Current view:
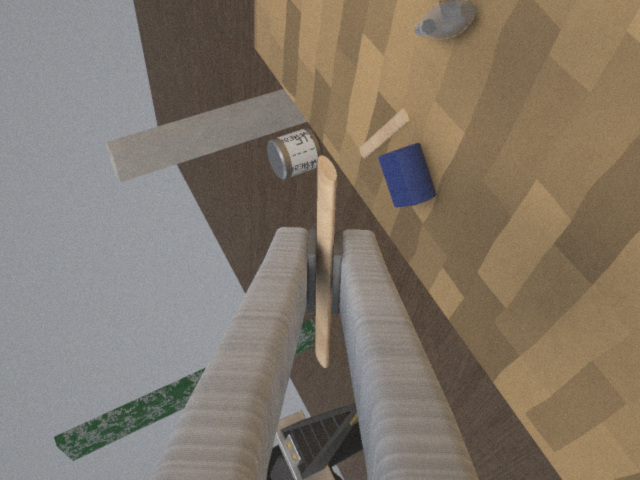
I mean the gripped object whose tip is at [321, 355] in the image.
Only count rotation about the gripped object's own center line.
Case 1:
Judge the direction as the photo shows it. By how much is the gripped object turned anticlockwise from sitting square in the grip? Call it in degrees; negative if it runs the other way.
+19
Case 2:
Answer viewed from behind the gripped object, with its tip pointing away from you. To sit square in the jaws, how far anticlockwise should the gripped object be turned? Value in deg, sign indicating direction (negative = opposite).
-19
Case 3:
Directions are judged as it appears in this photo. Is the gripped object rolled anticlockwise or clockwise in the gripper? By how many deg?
Anticlockwise, 19°
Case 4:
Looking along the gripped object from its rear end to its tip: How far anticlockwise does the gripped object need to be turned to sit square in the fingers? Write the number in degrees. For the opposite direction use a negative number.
-19
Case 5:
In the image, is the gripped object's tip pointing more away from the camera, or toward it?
Away
